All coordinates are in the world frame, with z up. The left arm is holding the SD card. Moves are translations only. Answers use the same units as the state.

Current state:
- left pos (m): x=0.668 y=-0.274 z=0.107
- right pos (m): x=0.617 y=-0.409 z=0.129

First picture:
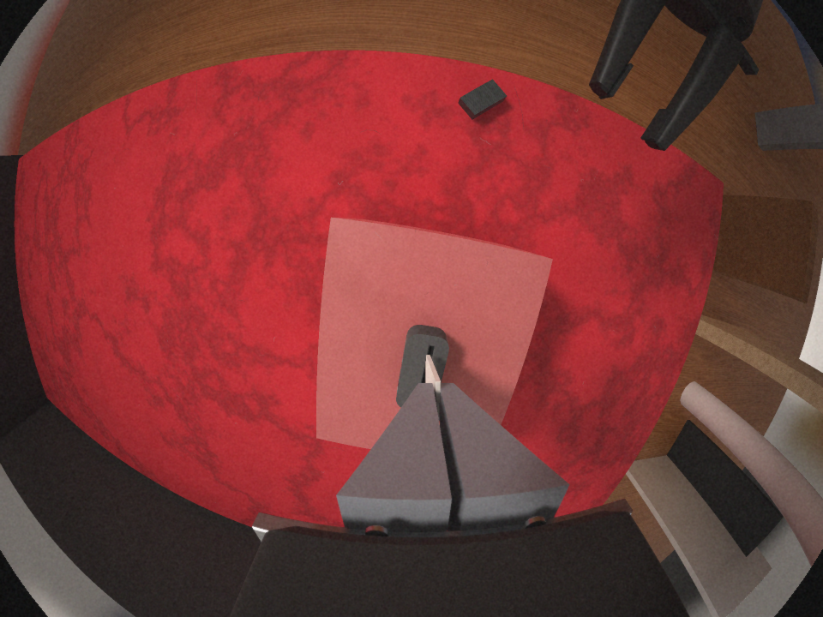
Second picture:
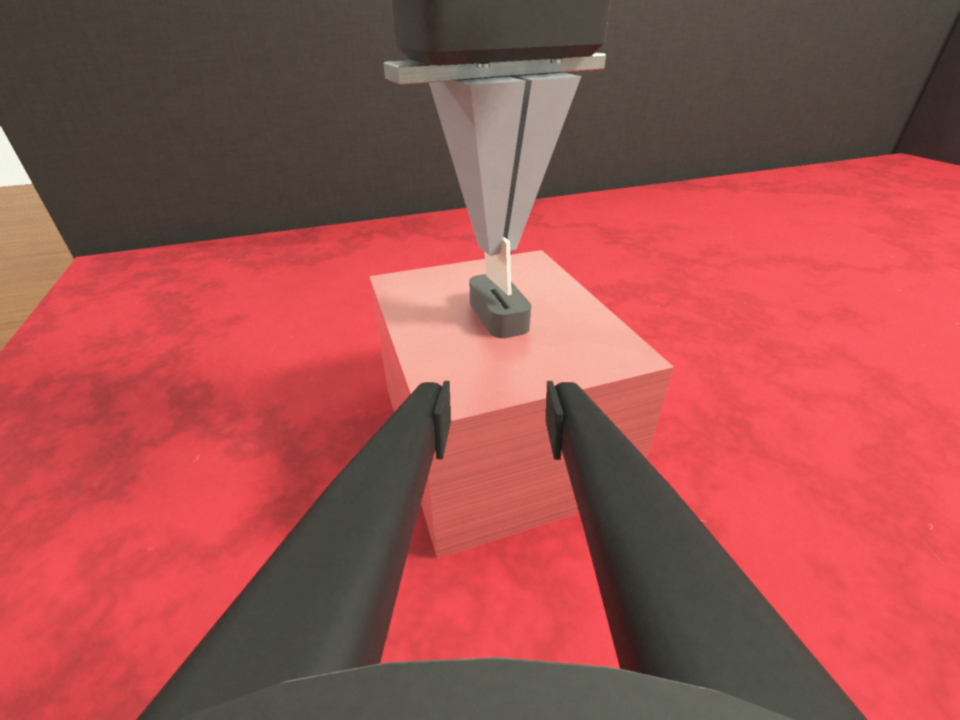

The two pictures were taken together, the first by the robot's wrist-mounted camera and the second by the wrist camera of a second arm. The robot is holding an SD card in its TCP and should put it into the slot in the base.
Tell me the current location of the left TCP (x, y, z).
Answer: x=0.668 y=-0.274 z=0.107
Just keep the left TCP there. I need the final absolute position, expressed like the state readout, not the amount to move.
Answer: x=0.668 y=-0.274 z=0.107
